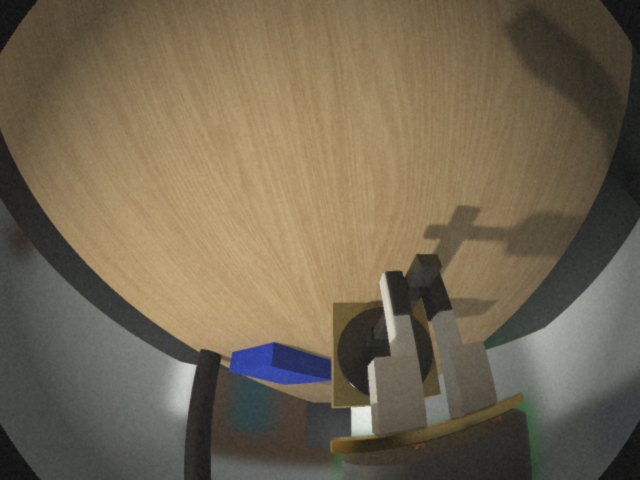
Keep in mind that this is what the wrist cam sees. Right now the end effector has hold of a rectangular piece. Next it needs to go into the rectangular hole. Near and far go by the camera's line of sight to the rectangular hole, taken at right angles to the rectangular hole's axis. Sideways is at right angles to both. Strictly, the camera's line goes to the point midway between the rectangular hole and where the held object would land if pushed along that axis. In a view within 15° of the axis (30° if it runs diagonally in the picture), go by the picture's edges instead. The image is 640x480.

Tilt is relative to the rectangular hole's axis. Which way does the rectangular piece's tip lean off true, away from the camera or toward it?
Toward
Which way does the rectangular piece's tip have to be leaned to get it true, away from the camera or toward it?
Away
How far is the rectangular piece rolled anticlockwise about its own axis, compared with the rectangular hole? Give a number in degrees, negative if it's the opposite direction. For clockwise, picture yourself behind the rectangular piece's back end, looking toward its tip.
1
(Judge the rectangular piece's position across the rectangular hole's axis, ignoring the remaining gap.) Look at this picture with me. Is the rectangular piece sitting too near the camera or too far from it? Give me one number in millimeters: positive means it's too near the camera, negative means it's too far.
+5.3 mm
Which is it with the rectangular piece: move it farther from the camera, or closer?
Move it farther from the camera, 5.3 mm.
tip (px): [381, 334]
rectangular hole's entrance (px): [380, 331]
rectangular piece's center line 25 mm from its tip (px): [392, 319]
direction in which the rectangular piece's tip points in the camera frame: [-0.07, 0.73, 0.68]
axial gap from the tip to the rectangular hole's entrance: 0.86 cm
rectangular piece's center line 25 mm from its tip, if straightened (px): [390, 320]
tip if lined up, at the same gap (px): [382, 327]
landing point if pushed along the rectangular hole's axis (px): [378, 338]
